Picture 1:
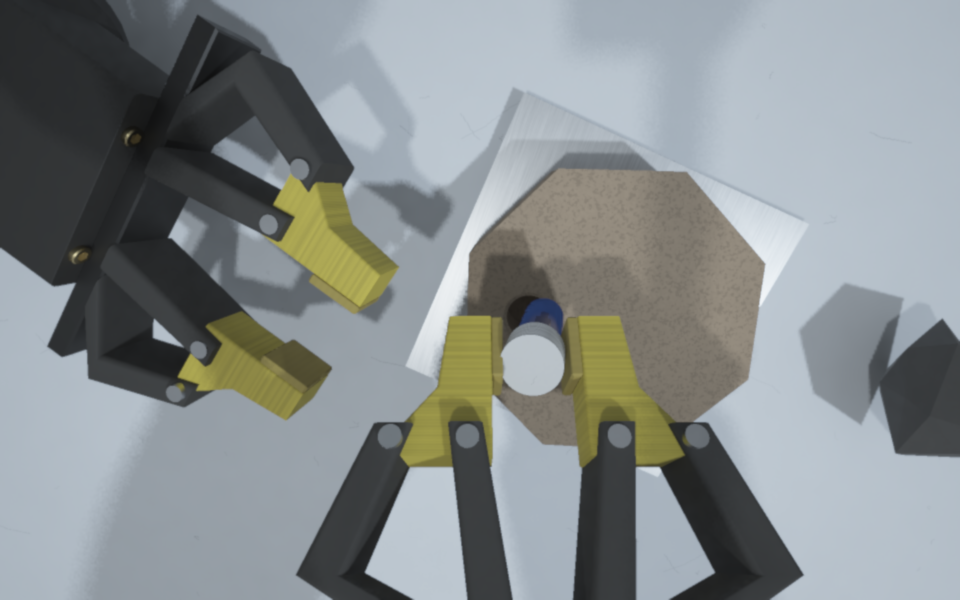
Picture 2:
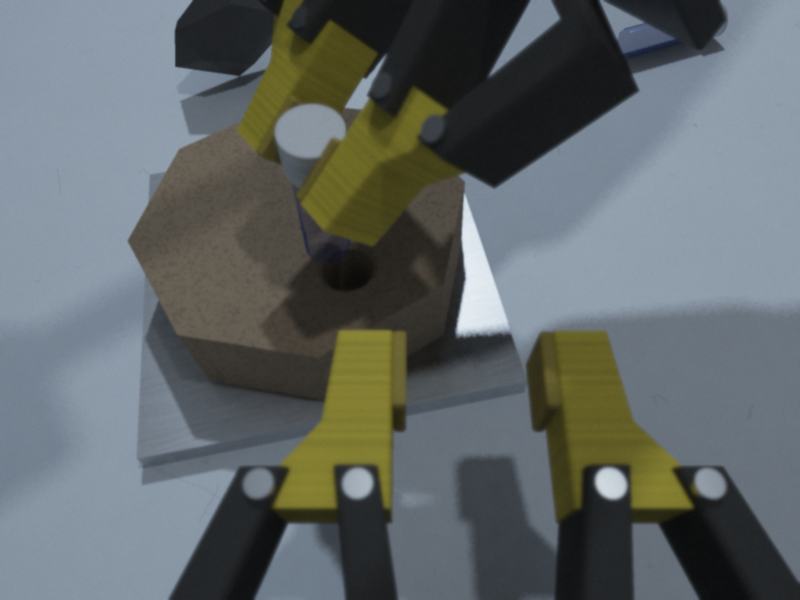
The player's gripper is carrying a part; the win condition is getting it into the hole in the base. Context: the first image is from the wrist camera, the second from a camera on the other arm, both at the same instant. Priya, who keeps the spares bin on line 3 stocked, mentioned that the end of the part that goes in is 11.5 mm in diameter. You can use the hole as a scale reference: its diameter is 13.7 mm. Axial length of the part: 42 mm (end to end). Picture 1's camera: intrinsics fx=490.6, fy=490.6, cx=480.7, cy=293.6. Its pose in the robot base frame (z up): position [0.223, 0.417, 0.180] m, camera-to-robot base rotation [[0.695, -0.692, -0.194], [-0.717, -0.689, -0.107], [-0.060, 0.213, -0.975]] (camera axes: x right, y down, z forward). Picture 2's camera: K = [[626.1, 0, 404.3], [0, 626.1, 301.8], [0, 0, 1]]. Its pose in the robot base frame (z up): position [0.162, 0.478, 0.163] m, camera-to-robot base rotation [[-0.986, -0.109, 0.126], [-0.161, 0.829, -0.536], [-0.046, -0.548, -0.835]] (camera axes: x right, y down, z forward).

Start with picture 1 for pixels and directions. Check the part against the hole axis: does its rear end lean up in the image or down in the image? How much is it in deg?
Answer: up, 0.1 deg
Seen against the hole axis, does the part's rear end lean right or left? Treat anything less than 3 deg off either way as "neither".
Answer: left
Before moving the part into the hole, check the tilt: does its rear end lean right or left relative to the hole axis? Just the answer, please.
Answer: left
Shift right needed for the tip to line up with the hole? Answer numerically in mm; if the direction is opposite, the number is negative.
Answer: -4.3
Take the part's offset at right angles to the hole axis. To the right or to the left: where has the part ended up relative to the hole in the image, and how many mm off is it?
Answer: To the right, 4.3 mm
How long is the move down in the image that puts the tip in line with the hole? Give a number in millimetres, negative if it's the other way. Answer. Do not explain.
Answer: +2.2
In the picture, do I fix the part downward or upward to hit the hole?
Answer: Fix it downward in the picture.
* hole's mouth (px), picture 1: (528, 317)
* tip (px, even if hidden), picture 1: (544, 316)
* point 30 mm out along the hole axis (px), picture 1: (532, 348)
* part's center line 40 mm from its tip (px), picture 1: (532, 362)
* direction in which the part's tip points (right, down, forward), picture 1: [0.19, -0.21, 0.96]
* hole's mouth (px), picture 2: (347, 267)
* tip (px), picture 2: (328, 245)
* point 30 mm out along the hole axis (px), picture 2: (330, 186)
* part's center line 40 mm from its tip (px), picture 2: (311, 137)
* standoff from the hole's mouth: 6.3 mm
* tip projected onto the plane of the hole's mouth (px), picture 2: (331, 260)
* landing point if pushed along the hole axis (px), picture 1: (542, 311)
